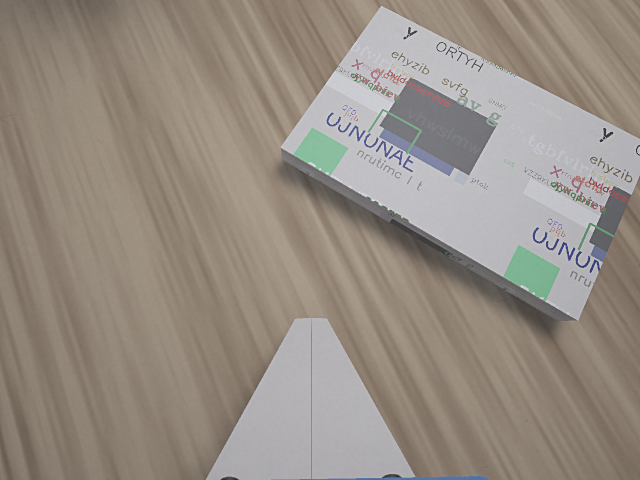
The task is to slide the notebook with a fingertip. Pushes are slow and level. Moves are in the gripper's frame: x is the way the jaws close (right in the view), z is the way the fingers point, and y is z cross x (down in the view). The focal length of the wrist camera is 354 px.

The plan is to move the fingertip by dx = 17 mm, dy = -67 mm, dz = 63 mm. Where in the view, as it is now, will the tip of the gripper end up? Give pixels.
(347, 124)

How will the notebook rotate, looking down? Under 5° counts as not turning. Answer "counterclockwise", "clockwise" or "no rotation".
clockwise
